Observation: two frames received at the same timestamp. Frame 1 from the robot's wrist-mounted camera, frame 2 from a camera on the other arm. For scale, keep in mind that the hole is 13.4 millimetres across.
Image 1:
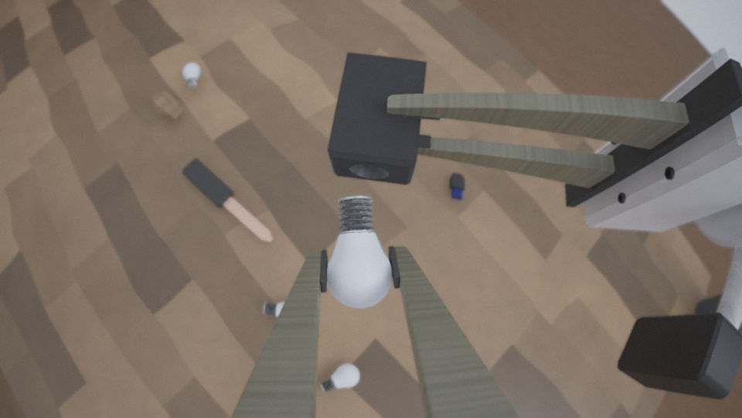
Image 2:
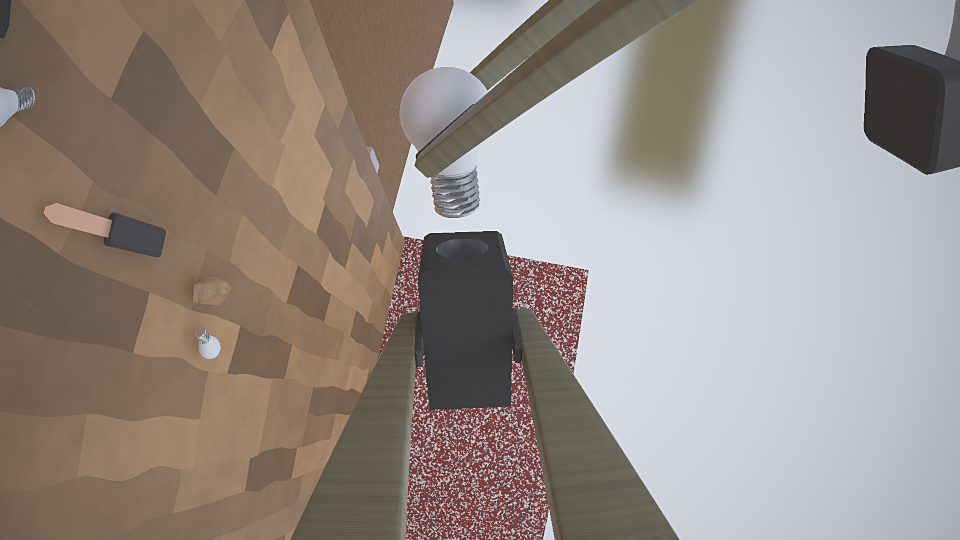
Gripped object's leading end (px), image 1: (355, 199)
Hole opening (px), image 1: (369, 171)
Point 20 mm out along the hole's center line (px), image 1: (360, 229)
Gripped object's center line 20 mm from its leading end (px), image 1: (358, 258)
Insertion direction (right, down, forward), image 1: [0.14, -0.96, 0.23]
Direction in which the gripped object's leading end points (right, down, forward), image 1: [-0.06, -0.99, 0.16]
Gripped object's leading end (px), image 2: (457, 207)
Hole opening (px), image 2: (462, 248)
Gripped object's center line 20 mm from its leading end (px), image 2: (448, 134)
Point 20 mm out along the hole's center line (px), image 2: (459, 171)
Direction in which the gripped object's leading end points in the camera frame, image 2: [0.08, 0.80, 0.60]
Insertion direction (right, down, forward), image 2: [0.01, 0.90, 0.43]
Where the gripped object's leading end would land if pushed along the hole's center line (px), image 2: (458, 243)
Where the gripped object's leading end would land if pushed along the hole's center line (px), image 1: (359, 171)

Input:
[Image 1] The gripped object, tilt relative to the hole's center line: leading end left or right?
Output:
Left

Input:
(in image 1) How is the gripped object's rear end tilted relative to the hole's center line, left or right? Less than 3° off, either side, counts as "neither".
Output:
Right

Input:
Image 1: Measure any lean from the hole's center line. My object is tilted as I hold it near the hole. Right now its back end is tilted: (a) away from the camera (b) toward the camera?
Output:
a

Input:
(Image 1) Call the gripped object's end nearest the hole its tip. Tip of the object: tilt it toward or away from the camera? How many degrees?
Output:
Away, 3.7°

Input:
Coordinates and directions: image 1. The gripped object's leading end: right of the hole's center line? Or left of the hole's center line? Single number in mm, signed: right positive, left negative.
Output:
-3.3

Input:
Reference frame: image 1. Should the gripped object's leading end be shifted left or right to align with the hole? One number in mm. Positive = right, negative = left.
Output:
3.3

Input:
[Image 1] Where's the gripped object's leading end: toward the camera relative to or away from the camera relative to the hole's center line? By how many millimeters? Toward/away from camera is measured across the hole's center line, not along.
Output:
1.0 mm away

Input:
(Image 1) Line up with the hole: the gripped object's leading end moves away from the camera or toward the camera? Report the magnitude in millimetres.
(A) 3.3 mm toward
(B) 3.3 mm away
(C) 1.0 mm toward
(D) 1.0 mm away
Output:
C

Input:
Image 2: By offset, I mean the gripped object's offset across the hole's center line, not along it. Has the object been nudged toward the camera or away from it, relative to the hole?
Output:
Away from it

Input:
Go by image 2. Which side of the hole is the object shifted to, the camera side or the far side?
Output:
The far side, 3.4 mm.
